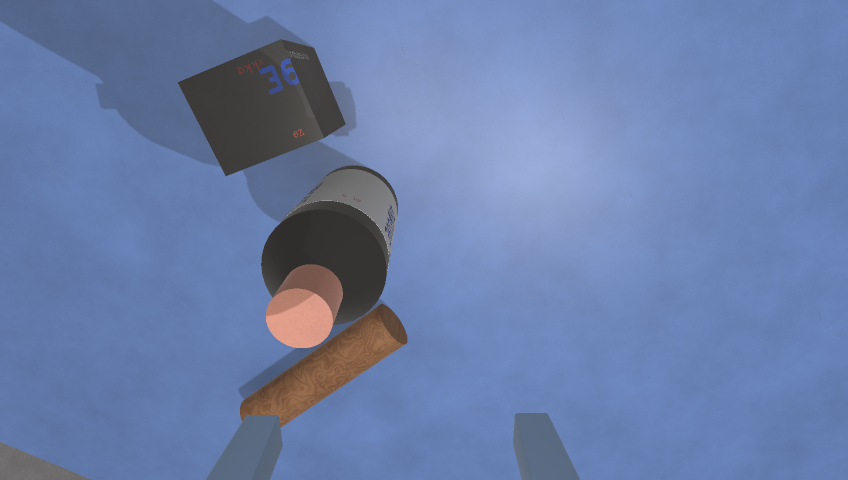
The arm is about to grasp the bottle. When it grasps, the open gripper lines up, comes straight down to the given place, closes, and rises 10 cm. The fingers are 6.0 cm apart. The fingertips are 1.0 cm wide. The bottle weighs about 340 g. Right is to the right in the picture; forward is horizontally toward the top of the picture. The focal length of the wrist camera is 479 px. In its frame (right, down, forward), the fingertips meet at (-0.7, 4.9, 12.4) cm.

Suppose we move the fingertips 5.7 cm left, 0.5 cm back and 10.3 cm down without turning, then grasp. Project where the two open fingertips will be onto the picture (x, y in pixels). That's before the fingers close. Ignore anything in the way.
(221, 285) and (351, 285)

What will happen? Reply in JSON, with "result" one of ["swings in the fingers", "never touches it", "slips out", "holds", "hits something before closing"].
{"result": "holds"}

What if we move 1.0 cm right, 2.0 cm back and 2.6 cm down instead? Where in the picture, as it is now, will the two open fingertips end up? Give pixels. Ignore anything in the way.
(341, 423) and (526, 422)

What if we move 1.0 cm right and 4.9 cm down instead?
(347, 334) and (516, 333)

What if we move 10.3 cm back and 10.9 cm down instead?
(355, 445) and (465, 444)

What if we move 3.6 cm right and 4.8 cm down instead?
(421, 335) and (591, 334)

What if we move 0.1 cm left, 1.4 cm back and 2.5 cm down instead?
(305, 412) and (494, 410)

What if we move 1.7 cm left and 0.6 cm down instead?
(224, 417) and (447, 415)

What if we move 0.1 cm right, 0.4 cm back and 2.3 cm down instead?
(308, 388) and (504, 386)
